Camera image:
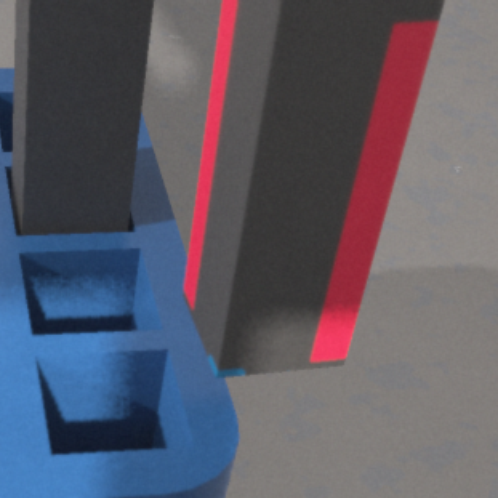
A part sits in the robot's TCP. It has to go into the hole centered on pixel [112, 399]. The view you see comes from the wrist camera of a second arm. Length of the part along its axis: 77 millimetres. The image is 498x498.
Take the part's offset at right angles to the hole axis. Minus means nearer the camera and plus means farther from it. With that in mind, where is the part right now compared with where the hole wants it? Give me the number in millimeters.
+5.8 mm
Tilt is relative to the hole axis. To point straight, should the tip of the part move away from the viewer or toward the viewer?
away
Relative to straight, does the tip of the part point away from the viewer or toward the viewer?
toward
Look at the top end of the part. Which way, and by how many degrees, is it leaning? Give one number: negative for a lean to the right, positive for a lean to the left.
+2°
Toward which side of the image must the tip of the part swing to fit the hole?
Left
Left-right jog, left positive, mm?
14.9 mm
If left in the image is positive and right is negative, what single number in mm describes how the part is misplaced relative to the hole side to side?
-14.9 mm
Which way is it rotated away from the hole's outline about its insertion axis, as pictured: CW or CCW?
CCW
